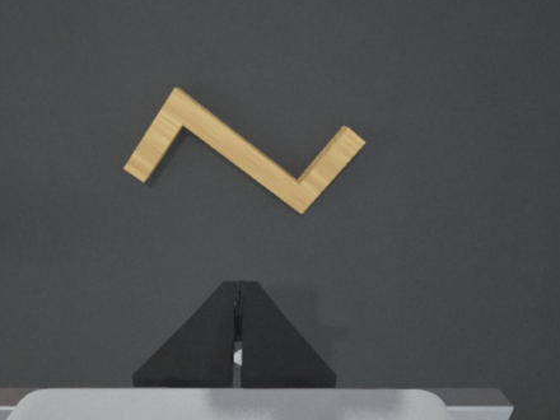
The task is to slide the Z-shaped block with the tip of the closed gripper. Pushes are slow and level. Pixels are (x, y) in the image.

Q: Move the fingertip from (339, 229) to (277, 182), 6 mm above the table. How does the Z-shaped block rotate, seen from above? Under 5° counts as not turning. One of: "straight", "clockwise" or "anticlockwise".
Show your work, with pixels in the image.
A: In the image, it goes mostly left.
The center of mass is at (243, 154).
The push's line passes through the center of mass.
Pushing left, through the center of mass, slides it with almost no turn.
Answer: straight
